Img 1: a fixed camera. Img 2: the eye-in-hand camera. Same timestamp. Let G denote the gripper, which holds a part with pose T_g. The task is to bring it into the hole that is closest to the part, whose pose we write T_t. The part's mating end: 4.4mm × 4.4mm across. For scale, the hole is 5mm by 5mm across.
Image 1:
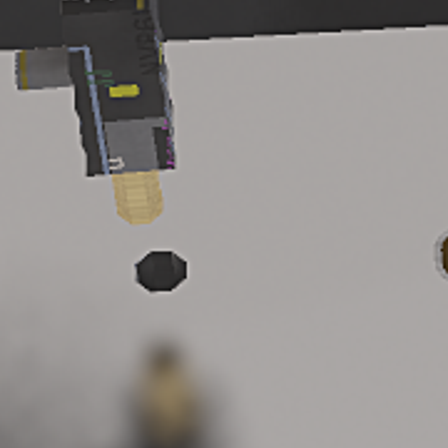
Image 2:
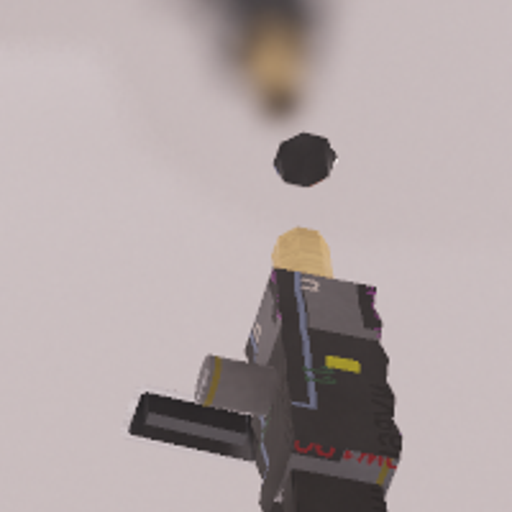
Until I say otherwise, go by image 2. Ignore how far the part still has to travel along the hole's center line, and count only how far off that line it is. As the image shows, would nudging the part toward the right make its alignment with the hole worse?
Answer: No

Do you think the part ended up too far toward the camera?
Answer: No
